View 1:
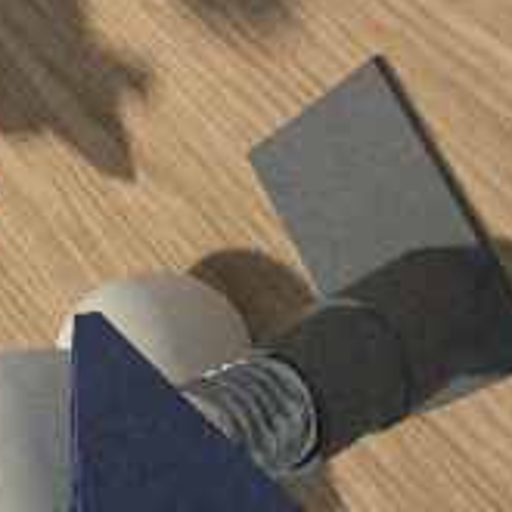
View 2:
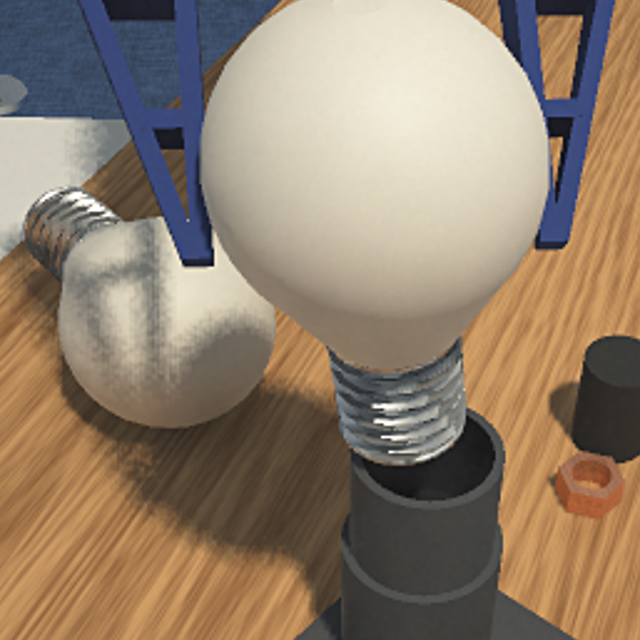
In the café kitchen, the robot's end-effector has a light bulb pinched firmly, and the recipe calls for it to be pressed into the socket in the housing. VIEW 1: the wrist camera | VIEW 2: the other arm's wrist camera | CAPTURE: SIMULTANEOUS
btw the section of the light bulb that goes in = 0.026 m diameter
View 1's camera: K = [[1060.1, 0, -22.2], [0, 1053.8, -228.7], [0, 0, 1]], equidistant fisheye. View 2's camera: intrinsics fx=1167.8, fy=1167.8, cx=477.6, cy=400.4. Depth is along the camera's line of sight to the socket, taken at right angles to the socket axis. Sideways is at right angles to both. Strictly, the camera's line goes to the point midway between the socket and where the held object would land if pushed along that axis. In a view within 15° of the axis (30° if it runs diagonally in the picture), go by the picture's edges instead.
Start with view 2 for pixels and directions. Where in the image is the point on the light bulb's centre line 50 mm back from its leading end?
(381, 214)
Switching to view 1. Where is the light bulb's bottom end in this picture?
(269, 412)
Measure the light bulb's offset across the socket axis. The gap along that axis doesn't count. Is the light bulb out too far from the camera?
No
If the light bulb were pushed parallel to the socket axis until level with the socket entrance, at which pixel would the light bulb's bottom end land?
(286, 402)
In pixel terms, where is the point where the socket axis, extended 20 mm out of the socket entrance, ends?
(203, 451)
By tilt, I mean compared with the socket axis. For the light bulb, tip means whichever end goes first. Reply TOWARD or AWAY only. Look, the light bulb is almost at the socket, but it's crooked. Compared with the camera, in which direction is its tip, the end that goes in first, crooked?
AWAY
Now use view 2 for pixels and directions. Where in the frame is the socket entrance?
(428, 451)
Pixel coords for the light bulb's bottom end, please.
(403, 422)
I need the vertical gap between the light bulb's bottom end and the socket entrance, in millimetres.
5.2 mm
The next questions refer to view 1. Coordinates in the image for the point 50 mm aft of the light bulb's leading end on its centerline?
(81, 491)
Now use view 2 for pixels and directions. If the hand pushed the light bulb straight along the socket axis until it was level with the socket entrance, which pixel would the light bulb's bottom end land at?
(402, 440)
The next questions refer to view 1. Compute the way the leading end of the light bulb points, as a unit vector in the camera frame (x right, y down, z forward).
[0.81, 0.12, 0.57]
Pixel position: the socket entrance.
(271, 414)
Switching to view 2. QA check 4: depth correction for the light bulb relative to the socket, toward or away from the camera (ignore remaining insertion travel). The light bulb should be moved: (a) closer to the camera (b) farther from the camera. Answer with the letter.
a
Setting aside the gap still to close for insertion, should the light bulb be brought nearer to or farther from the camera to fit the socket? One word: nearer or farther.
nearer
